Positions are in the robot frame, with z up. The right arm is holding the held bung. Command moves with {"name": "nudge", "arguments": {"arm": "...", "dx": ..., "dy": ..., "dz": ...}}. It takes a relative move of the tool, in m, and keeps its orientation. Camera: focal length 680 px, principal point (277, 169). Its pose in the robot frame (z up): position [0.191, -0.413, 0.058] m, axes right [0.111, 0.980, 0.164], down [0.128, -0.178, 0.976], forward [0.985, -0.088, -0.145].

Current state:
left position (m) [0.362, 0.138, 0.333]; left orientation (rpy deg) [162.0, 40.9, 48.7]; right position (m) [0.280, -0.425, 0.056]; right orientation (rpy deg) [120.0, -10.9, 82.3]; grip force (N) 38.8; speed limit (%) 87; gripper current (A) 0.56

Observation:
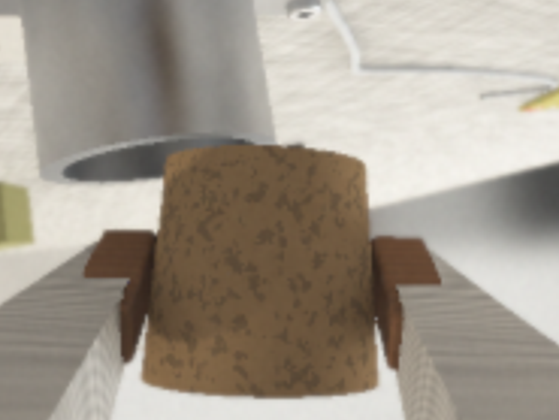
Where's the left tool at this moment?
[0.362, 0.138, 0.333]
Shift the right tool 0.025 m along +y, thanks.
{"name": "nudge", "arguments": {"arm": "right", "dx": 0.000, "dy": 0.025, "dz": 0.000}}
